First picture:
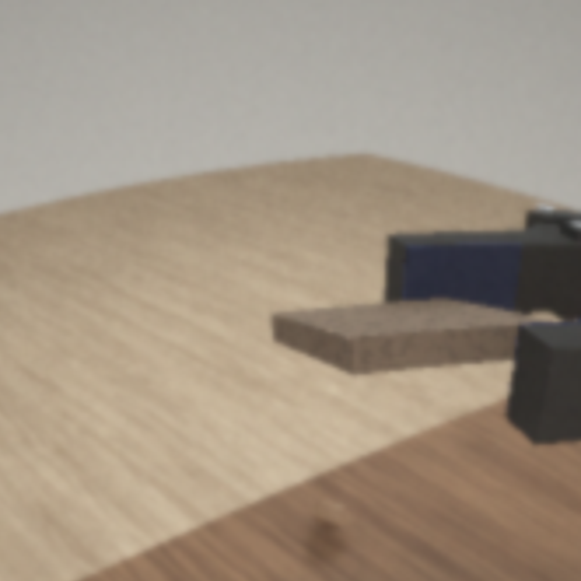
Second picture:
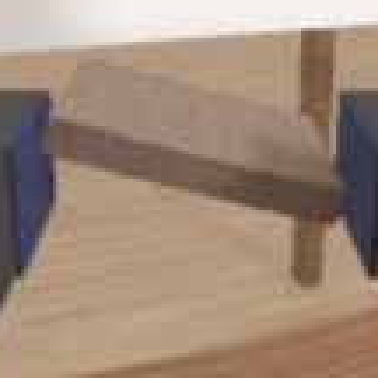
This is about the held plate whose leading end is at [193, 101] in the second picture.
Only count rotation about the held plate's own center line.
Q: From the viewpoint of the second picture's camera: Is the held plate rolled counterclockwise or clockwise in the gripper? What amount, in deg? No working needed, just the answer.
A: Clockwise, 15.3 degrees
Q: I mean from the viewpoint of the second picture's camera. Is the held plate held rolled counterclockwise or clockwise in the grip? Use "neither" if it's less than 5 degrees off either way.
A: Clockwise
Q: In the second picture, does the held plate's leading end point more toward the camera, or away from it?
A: Away
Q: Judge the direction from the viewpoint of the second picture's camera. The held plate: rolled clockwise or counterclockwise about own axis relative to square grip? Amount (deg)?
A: Clockwise, 15.3 degrees
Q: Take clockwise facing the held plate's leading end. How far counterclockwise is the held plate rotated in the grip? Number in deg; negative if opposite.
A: 15.3
